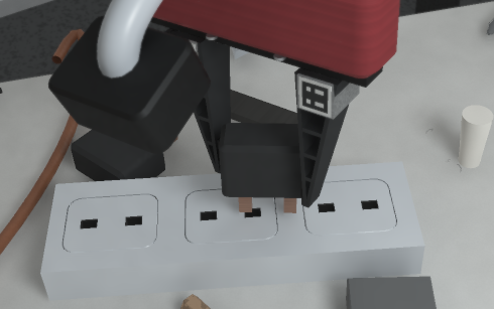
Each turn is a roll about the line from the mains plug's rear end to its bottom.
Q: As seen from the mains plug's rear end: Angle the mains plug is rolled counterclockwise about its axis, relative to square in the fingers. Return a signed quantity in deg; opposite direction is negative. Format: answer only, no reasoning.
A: +30
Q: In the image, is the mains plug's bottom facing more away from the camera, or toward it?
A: Away
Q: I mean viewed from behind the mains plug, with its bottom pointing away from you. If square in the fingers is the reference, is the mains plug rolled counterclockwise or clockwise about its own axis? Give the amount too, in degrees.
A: 30° counterclockwise
